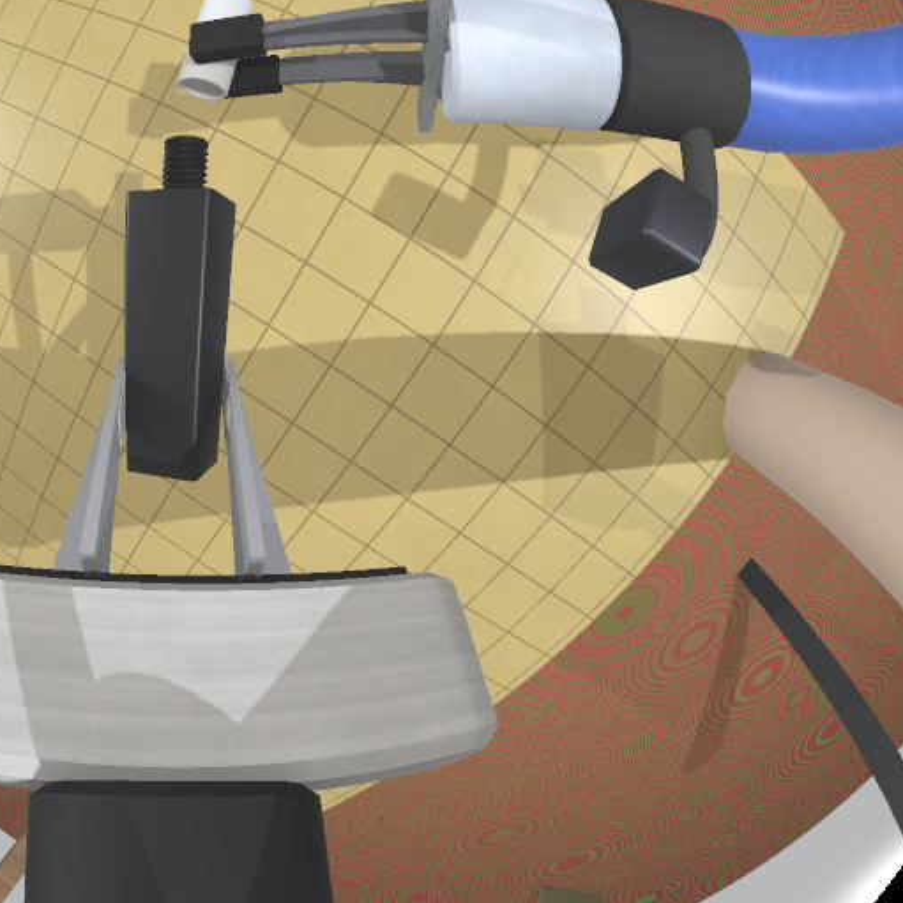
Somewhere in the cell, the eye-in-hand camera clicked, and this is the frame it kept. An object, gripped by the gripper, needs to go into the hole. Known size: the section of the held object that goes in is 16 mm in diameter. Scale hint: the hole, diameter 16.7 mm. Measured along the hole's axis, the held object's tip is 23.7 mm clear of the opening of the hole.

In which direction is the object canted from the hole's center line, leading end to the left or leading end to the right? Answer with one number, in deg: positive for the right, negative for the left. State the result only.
-11
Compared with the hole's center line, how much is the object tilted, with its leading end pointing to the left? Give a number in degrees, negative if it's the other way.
11
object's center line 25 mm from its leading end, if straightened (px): (168,207)
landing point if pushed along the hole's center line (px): (203,83)
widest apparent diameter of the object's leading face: 41 px
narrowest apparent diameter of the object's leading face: 12 px
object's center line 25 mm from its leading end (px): (182,210)
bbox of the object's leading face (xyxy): [166, 135, 207, 147]
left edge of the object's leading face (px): (166,140)
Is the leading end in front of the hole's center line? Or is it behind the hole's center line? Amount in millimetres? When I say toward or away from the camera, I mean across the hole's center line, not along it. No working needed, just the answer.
5.5 mm in front
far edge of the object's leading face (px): (185,147)
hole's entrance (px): (201,89)
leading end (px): (186,141)
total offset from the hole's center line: 5.5 mm
